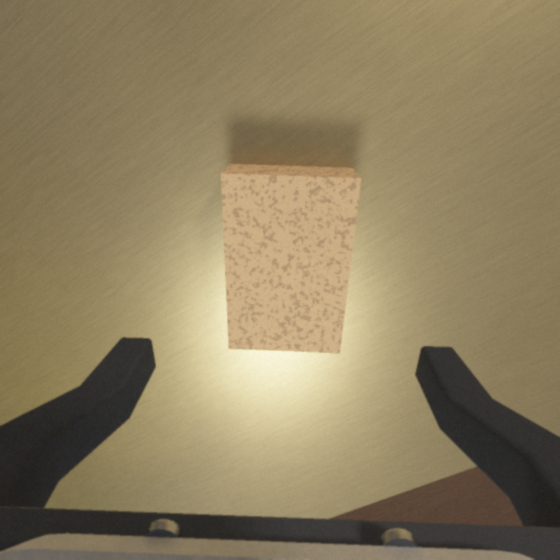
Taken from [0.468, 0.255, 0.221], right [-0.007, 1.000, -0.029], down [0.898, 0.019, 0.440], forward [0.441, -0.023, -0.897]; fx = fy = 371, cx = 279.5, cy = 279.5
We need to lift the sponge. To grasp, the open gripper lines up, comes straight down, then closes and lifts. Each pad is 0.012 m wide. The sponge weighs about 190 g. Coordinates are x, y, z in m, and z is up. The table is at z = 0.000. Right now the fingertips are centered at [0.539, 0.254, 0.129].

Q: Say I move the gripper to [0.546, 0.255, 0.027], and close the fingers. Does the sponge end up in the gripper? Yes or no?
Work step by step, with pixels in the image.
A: Open fingertips: [218, 251] and [362, 254]
Their height above the table: 0.027 m
Way in: clear.
The fingers overlap it by 0.003 m from their tips.
Width at the pads: 0.070 m
Once gripped, the pads press on it head-on.
Weight: about 190 g
Center of mass: [287, 262], 0.011 m horizontally from the middle of where it's gripped
The pads can hold that.
Answer: Yes

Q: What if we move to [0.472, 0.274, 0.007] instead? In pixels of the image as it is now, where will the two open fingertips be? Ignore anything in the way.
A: [251, 106] and [407, 109]

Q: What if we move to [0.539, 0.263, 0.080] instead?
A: [213, 283] and [404, 288]
